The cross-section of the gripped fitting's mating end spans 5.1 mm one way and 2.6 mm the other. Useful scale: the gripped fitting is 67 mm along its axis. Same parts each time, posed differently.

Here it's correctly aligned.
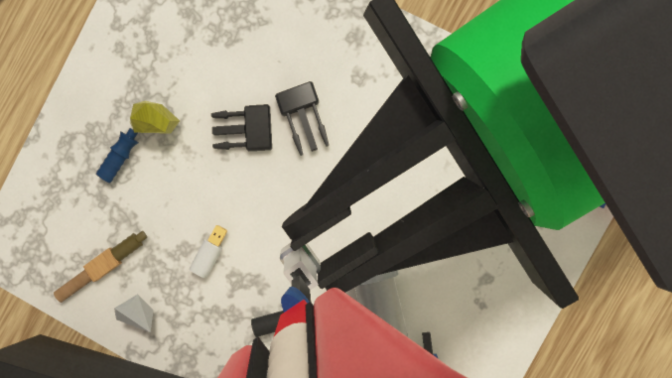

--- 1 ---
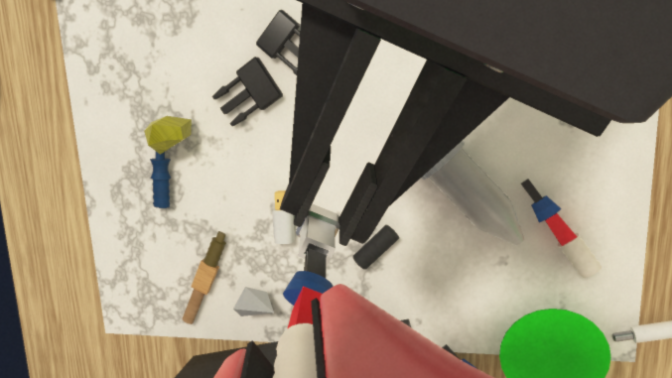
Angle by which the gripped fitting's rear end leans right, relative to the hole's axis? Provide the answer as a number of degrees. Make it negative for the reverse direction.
0.1
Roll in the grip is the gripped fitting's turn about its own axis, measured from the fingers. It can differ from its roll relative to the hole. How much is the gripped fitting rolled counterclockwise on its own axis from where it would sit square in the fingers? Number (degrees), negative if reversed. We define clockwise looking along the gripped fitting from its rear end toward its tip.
32.5
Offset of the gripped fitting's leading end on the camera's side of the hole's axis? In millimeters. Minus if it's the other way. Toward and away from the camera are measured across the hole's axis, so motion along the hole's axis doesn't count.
0.1
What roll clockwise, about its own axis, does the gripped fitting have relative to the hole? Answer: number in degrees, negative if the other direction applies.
0.0
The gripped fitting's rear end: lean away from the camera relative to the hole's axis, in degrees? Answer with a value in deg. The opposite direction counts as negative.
-0.1
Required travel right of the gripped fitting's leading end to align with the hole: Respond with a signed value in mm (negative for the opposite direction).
0.2

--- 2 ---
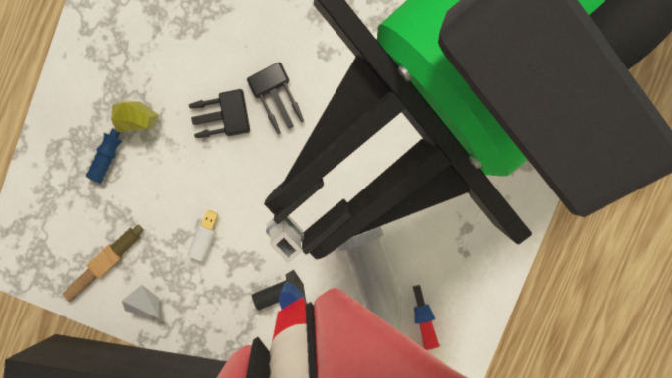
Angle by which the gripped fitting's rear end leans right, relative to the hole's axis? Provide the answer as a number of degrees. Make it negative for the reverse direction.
0.0
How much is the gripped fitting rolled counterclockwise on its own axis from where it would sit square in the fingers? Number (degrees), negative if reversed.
-3.5
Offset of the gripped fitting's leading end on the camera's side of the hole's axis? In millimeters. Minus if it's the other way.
-1.0
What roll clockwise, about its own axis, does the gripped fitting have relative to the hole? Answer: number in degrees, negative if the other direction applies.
10.4
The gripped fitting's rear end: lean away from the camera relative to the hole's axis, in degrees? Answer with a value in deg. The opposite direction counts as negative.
0.0
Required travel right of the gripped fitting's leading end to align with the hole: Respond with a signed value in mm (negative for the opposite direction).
-1.6

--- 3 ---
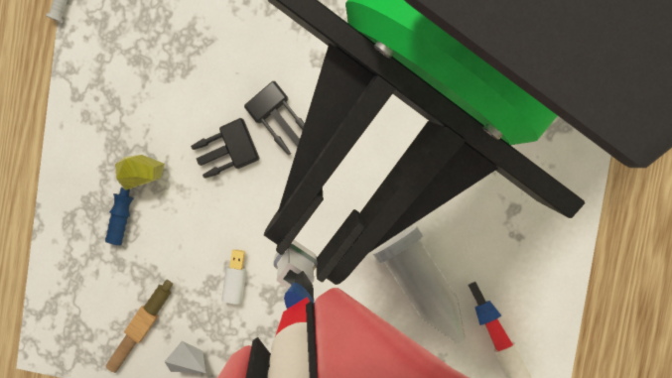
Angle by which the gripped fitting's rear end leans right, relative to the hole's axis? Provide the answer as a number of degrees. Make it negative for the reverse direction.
-0.9
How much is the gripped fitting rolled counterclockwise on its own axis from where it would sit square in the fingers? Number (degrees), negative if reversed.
-2.2
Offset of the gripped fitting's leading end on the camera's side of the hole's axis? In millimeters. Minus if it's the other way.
0.0
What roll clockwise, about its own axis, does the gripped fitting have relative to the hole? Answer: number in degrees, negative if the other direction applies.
22.2
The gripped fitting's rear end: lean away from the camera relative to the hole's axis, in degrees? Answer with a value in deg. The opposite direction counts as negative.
1.5
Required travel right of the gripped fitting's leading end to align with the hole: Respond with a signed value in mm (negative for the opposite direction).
-2.4

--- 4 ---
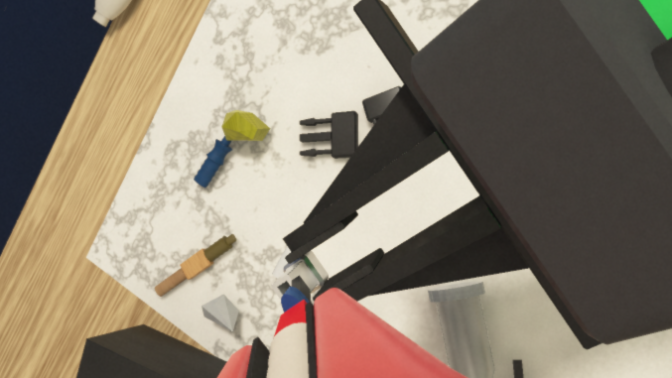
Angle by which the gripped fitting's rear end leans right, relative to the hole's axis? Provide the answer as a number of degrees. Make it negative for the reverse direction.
16.1
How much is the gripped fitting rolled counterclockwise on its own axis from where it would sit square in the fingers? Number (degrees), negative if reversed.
0.0
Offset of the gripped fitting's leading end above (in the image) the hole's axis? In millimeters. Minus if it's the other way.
2.9
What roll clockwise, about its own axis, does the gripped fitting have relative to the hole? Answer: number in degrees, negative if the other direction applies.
1.1
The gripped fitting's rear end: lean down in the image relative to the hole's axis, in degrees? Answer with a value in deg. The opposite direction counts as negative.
0.2
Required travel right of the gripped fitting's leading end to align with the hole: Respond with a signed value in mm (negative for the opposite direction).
-3.9

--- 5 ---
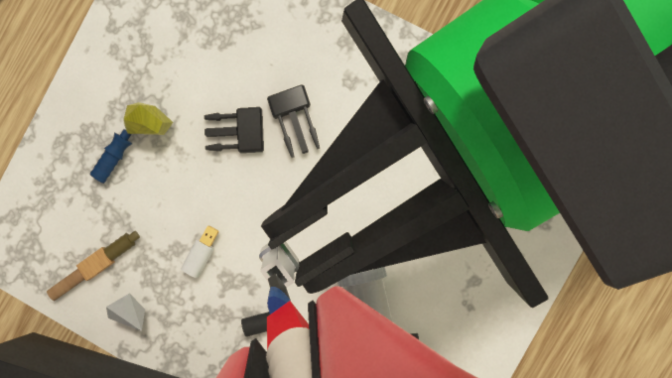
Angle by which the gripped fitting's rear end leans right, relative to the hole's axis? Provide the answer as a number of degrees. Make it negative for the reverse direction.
8.2
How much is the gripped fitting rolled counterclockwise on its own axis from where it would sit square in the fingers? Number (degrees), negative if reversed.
-0.3
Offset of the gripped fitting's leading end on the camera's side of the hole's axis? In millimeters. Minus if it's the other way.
1.3
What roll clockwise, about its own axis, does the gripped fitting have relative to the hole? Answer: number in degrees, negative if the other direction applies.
-0.5
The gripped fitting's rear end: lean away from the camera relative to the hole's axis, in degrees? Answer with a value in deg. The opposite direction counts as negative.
1.4
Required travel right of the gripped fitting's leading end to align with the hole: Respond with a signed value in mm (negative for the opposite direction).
-0.1
